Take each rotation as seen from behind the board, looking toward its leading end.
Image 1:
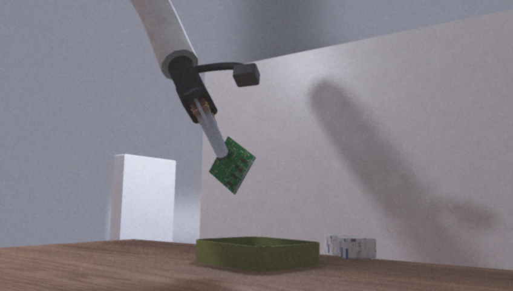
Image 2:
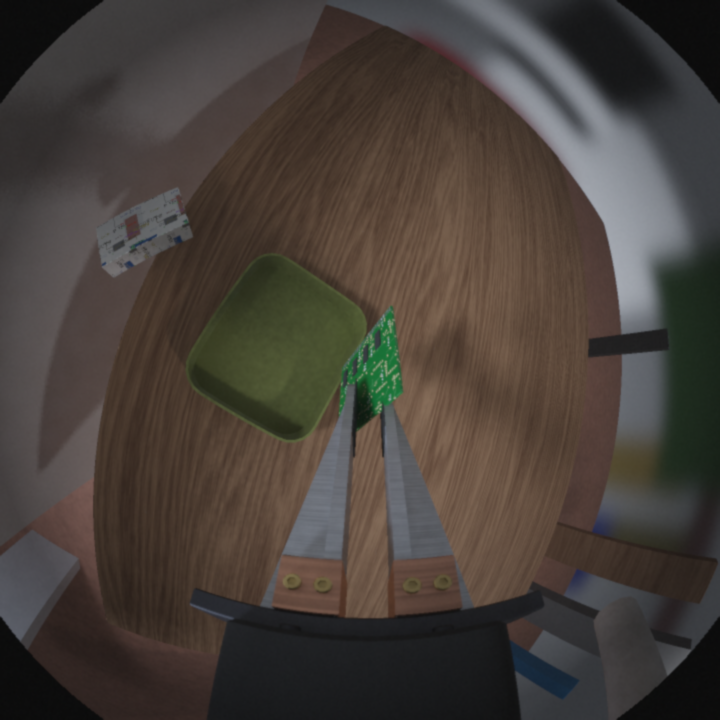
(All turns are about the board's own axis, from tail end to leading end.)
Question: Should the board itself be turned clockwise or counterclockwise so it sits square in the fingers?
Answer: Counterclockwise
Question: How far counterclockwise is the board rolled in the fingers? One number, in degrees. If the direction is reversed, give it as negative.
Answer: -30
